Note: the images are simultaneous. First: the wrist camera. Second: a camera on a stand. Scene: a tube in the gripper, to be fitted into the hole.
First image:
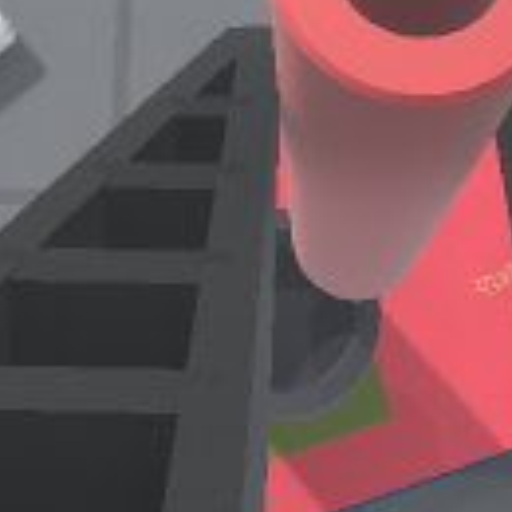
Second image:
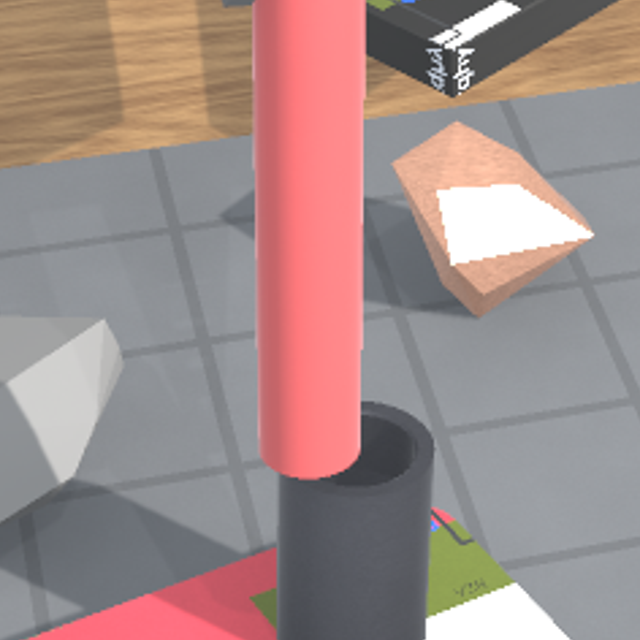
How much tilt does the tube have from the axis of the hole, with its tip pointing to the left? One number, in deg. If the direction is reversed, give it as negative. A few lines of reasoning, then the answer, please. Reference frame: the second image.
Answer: Tip at (309, 446)
50 mm back along its center line: (308, 200)
If it were straight, that would be at (313, 201)
The difference has a component of 4.6 px to the left
At about 6.31 px/mm, that's 4.6 / 6.31 = 0.7 mm
Its tail end leans asin(0.7 / 50) = 1° that way, so its tip points to the right
So: -1
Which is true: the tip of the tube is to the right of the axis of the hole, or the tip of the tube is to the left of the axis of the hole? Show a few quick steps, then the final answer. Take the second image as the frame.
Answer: Tip at (309, 446), hole at (356, 447)
Gap along the axis ≈ 8.8 mm
Pushed straight in, it lands at (308, 487)
Its miss has a component of 47.0 px to the left
Scale that way ≈ 5.81 px/mm
Offset = 47.0 / 5.81 = 8.1 mm
So: left
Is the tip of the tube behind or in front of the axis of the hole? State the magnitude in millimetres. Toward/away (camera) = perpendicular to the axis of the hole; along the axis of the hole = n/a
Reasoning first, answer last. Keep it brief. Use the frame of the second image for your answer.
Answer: Tip at (309, 446), hole at (356, 447)
Gap along the axis ≈ 8.8 mm
Pushed straight in, it lands at (308, 487)
Its miss has a component of 39.9 px toward the viewer
Scale that way ≈ 3.62 px/mm
Offset = 39.9 / 3.62 = 11.0 mm
So: in front, 11.0 mm
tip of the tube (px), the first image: (356, 234)
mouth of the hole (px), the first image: (281, 309)
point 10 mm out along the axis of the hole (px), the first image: (279, 303)
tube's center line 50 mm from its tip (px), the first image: (369, 174)
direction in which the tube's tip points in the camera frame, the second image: [-0.08, 0.83, 0.55]
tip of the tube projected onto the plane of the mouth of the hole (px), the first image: (355, 242)
